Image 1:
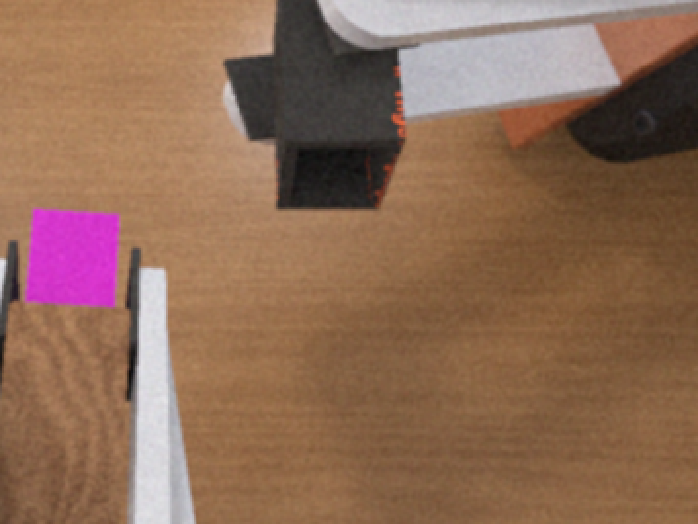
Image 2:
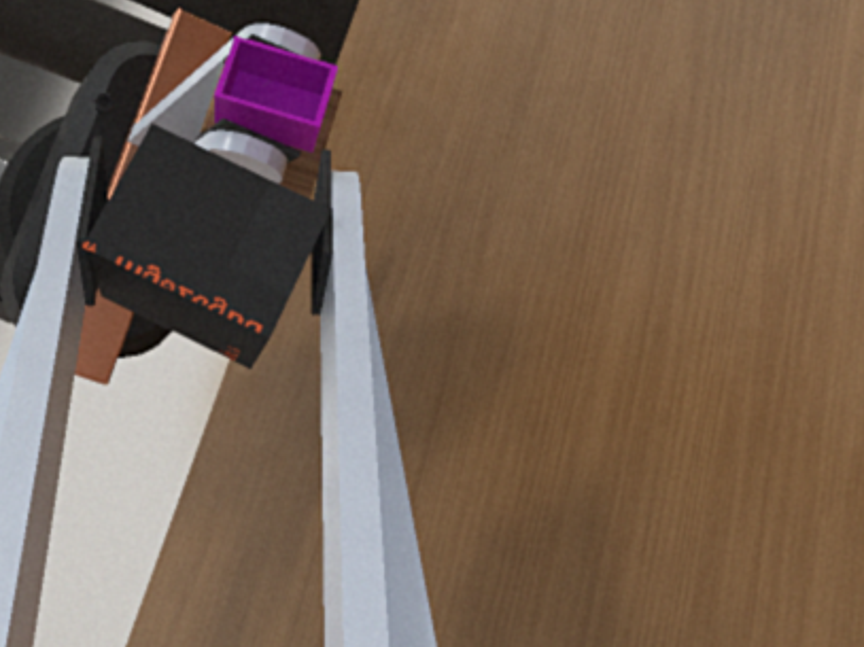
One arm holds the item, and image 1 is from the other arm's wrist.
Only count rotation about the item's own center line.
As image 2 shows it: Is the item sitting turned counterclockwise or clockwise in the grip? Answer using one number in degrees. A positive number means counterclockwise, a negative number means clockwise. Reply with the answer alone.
-23
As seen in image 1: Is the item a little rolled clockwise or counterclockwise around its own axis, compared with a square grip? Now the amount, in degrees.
23° counterclockwise
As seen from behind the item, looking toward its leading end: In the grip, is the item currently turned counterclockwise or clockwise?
clockwise
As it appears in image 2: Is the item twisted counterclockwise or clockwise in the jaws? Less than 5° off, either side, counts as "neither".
clockwise
